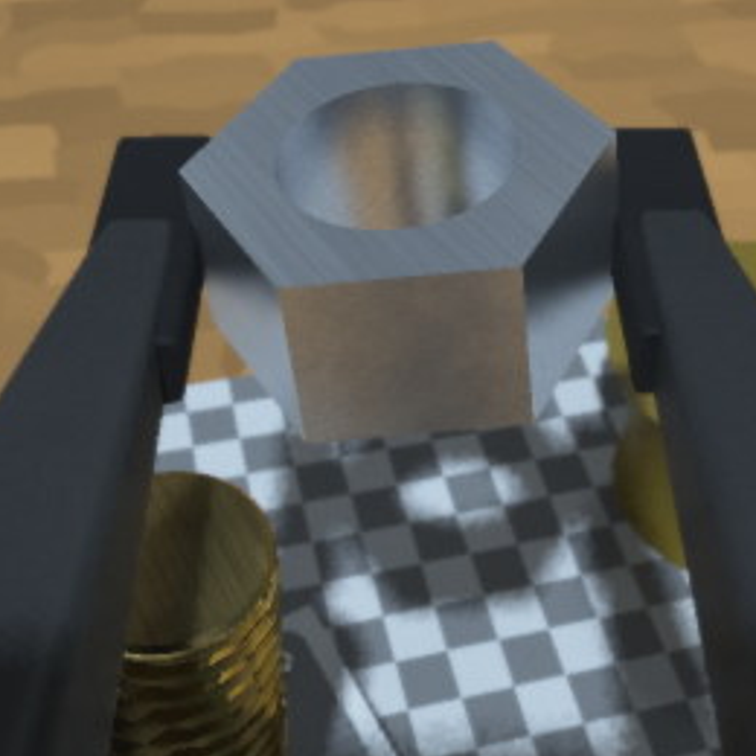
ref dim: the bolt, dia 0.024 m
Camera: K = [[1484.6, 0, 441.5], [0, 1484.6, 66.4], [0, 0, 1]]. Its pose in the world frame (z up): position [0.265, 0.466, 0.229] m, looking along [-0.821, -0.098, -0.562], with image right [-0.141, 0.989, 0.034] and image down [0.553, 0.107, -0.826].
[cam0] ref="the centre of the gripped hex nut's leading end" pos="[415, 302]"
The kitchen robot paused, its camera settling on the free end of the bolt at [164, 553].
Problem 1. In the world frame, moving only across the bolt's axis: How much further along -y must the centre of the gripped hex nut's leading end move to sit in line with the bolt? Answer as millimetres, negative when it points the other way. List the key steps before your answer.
Move right ≈ -27.4 mm, along [-0.25, 0.97, 0.00]
Move farther from the camera ≈ -16.3 mm, along [-0.97, -0.25, 0.00]
y: -27.4 × 0.97 + -16.3 × -0.25 = -22.5 mm
Answer: +22.5
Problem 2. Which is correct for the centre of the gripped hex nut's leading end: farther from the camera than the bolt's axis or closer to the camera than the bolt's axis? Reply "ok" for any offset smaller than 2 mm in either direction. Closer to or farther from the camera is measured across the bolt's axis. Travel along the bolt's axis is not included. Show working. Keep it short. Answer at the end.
Bottom at [415, 302], bolt at [164, 553]
Gap along the axis ≈ 18.3 mm
Pushed straight on, it lands at [412, 420]
Its miss has a component of 117.5 px farther from the camera
Scale that way ≈ 7.22 px/mm
Offset = 117.5 / 7.22 = 16.3 mm
Answer: farther
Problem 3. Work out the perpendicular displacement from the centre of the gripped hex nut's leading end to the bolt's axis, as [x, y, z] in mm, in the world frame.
[22.5, -22.6, 0.0]
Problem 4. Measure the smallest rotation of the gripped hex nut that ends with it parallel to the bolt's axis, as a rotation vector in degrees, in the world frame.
[-7, 0, 0]
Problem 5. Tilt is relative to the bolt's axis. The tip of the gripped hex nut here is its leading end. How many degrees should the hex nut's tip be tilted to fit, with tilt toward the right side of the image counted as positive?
-7°
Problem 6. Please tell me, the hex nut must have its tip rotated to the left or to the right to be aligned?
To the left.
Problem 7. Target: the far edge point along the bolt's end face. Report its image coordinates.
[168, 471]
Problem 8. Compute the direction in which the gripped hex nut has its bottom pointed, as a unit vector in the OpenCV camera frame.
[0.09, 0.83, 0.54]
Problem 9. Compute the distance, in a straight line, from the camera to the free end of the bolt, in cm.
16.5 cm
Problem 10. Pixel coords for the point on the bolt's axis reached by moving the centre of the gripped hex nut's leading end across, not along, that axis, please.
[151, 432]
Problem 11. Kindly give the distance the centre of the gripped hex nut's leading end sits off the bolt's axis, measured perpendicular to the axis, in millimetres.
31.9
